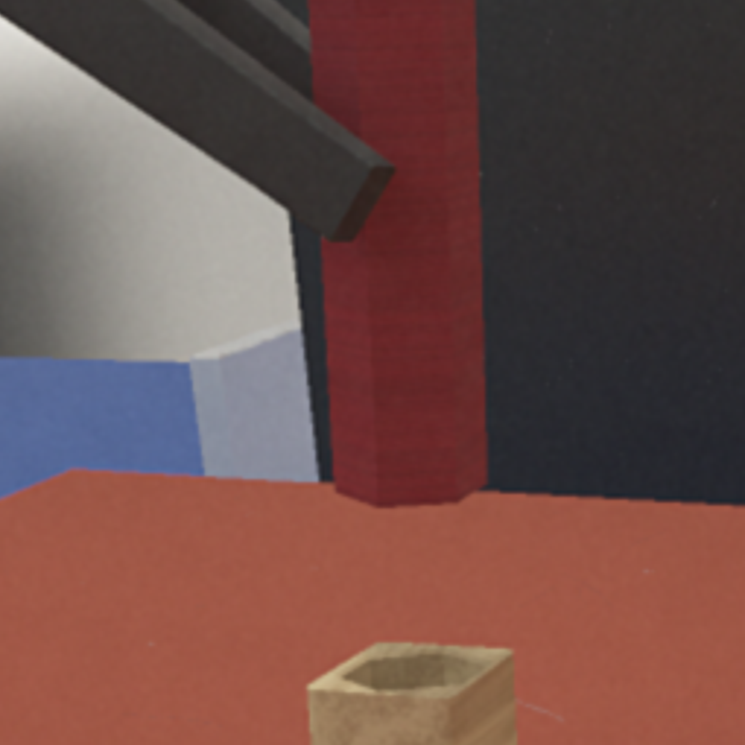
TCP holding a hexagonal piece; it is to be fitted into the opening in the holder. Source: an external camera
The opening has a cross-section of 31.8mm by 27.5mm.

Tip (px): [411, 488]
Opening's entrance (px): [413, 668]
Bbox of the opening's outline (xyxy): [341, 649, 484, 689]
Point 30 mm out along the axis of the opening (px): [405, 528]
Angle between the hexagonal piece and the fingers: 57°
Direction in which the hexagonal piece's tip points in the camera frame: [0.02, 0.95, 0.30]
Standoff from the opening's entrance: 39.3 mm
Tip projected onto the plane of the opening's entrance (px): [421, 675]
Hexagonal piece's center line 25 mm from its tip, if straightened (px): [404, 364]
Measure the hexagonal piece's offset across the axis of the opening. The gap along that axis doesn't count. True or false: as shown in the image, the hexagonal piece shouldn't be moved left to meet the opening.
False
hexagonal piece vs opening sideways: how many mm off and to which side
1.6 mm, right
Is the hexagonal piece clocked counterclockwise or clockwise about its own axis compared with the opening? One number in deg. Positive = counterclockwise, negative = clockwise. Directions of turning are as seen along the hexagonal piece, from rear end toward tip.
-1
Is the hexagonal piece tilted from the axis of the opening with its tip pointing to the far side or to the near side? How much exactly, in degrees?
Far side, 6°
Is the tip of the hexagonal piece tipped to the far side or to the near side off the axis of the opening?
Far side
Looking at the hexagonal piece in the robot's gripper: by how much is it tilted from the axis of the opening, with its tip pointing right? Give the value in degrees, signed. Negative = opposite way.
-1
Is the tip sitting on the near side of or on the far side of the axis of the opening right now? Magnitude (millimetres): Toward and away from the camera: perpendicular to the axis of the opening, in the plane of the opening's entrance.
Hard to tell from this view: probably between 11.0 mm to the near side and 1.0 mm to the near side. I'd look again from closer, or from another side.
